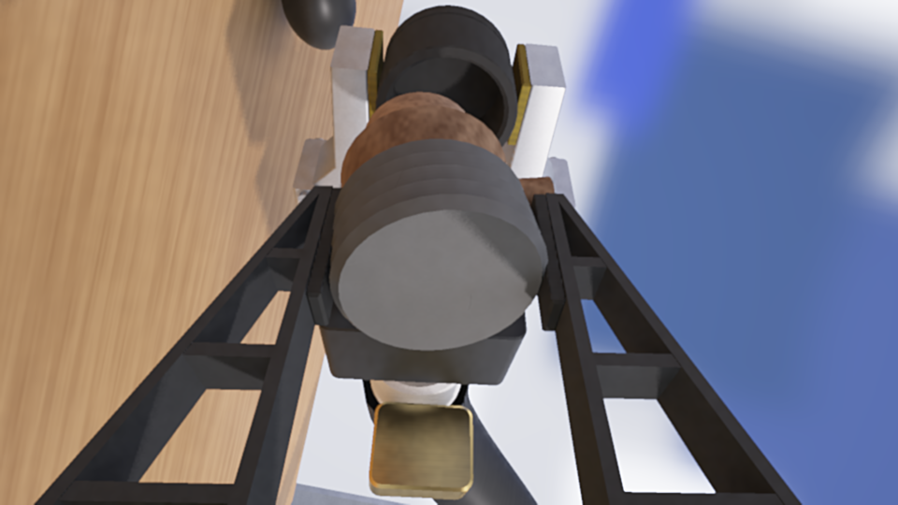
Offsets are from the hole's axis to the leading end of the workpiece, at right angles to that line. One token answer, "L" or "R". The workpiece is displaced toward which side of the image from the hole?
L
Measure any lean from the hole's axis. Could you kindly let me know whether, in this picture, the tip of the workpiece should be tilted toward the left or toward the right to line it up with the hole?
The tip should be tilted toward the right.
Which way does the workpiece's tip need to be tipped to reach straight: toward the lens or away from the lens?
Toward the lens, by 5°.
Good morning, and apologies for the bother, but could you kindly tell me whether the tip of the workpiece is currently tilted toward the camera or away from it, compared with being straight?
Away
